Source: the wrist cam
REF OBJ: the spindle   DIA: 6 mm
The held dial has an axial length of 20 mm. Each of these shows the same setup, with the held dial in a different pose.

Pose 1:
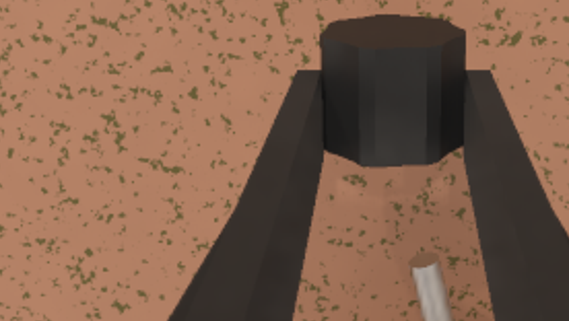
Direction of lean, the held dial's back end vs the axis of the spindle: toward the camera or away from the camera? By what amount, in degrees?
toward, 3 degrees
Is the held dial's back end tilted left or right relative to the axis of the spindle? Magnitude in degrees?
right, 13 degrees
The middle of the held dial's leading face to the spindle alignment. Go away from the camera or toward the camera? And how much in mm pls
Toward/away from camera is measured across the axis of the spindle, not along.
away, 5.0 mm
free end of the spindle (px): (423, 260)

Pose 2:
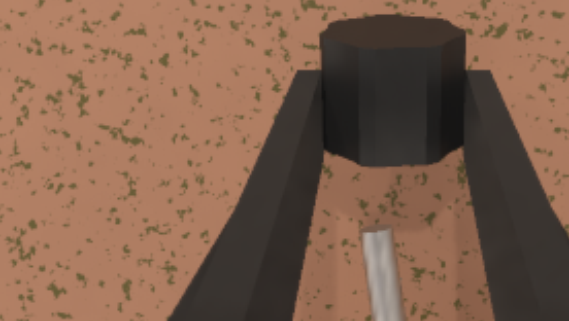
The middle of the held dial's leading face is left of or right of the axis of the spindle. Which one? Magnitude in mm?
right, 5.1 mm
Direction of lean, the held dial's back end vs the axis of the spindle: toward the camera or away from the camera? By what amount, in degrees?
toward, 14 degrees
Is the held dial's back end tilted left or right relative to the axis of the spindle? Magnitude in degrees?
right, 7 degrees
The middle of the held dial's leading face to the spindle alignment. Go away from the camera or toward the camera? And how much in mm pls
toward, 3.3 mm
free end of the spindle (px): (375, 228)
